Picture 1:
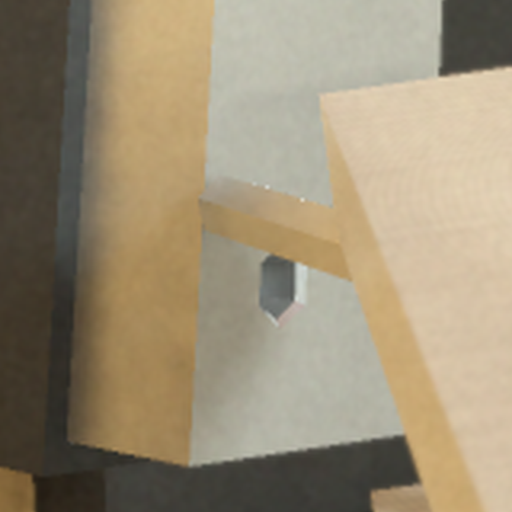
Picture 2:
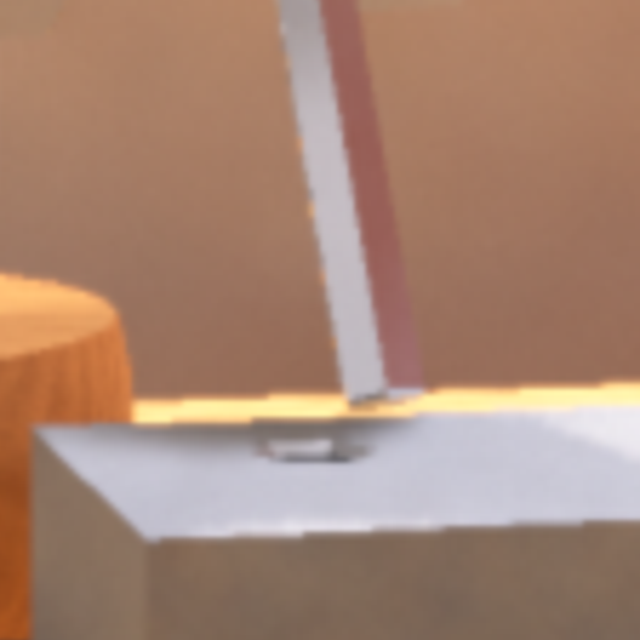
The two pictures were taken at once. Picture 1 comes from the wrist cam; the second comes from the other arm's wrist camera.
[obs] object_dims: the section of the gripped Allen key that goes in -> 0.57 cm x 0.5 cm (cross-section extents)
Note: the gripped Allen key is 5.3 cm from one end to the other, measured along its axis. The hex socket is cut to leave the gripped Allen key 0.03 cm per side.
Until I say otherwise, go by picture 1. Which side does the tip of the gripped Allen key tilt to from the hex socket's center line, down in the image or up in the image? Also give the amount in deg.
7° up
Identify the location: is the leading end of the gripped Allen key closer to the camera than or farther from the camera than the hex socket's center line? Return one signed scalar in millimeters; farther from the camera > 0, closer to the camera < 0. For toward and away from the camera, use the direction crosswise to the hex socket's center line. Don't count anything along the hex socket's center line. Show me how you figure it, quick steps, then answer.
Picture 1: tip at (222, 205), hex socket at (283, 284)
Picture 2: tip at (386, 403), hex socket at (313, 452)
Let g be the gap along the axis, d the offset away from picture 1's camera, and s the offset downward in picture 1
s ≈ -6.3 mm
In picture 1 it looks -5.9 mm out along the axis: 0.81 g + 0.59 d + 0.01 s = -5.9
In picture 2 it looks 3.1 mm out along the axis: 0.98 g - 0.18 d - 0.03 s = 3.1
Solving: g = 0.9 mm, d = -11.2 mm
Answer: -11.2
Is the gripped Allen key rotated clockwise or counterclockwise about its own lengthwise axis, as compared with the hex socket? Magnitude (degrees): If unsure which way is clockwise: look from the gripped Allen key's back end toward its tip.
19° counterclockwise
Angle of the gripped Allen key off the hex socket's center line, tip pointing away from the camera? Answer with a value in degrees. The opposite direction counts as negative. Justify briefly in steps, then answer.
If it were straight, the gripped Allen key would be seen about 52° from end-on
It's seen about 32° from end-on
Its back end leans 52 - 32 = 20° closer to the camera, so its tip points farther from the camera
Answer: +20
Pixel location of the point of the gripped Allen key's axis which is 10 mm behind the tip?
(285, 225)
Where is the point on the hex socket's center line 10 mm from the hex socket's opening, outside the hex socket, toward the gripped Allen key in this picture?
(375, 296)
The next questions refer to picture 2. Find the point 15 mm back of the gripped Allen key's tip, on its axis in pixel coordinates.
(345, 172)
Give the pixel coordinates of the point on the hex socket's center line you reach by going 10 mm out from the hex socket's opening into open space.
(314, 287)
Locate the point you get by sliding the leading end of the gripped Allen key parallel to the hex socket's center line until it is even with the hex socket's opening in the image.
(386, 418)
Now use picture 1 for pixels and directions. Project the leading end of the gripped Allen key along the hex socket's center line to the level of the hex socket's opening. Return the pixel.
(214, 204)
